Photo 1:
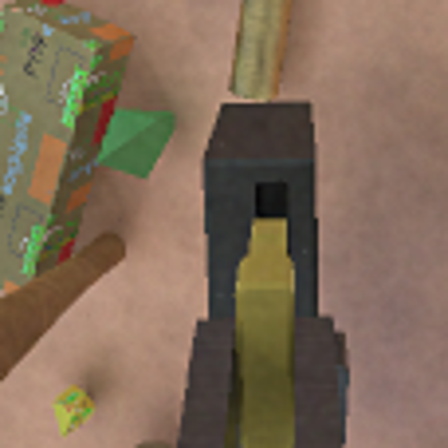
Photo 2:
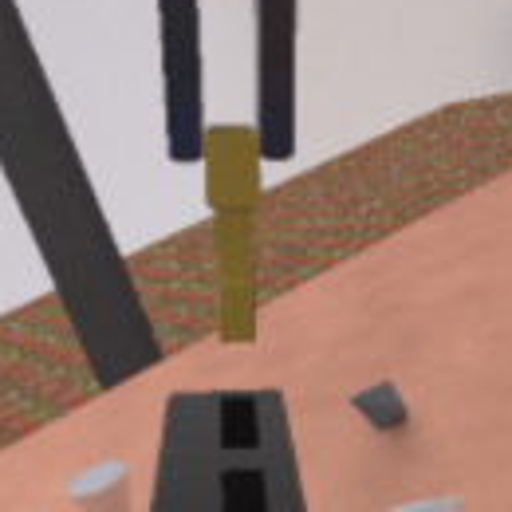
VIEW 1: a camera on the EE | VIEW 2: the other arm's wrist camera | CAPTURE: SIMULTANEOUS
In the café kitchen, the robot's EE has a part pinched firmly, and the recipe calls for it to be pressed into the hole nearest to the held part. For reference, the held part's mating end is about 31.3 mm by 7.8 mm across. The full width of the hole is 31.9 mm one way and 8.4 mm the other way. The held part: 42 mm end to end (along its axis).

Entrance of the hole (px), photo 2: [239, 420]
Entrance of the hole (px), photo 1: [273, 240]
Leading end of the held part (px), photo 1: [271, 277]
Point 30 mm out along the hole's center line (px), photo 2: [235, 292]
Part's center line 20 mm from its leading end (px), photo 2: [233, 233]
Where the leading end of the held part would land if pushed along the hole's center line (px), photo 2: [239, 420]
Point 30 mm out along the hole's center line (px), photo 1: [270, 291]
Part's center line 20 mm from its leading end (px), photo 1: [269, 317]
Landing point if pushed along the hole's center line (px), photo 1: [273, 240]
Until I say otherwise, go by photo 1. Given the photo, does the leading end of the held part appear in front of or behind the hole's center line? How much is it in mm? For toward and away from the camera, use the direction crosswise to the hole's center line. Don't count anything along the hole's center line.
0.0 mm
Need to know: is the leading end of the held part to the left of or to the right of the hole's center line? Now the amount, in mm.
0.0 mm
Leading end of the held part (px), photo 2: [236, 324]
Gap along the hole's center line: 22.7 mm
